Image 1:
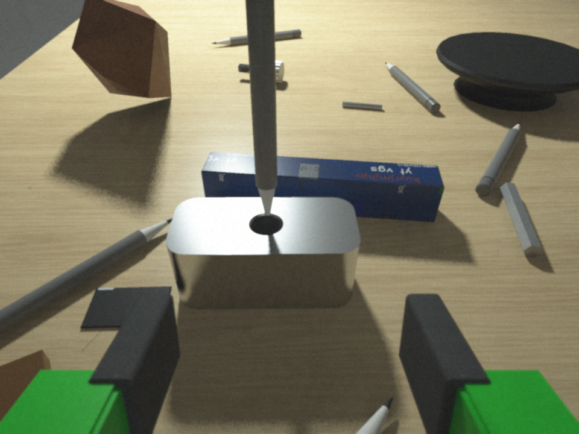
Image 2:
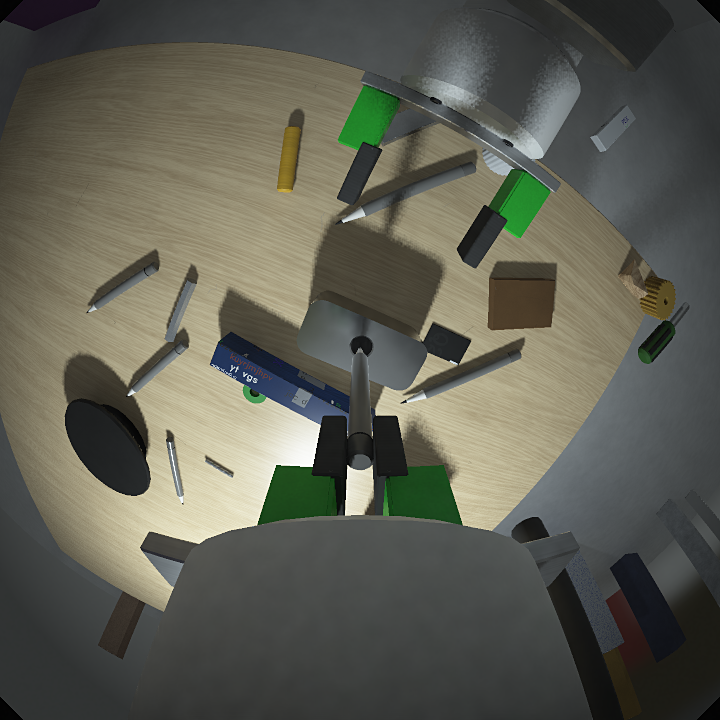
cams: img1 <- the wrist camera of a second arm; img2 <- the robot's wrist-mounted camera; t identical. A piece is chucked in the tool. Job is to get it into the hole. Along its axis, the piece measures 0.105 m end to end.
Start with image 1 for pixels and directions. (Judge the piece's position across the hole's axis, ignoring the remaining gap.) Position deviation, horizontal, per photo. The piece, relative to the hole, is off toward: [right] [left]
Right

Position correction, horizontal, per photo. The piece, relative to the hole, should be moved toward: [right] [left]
Left

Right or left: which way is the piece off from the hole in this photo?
It's off to the right.
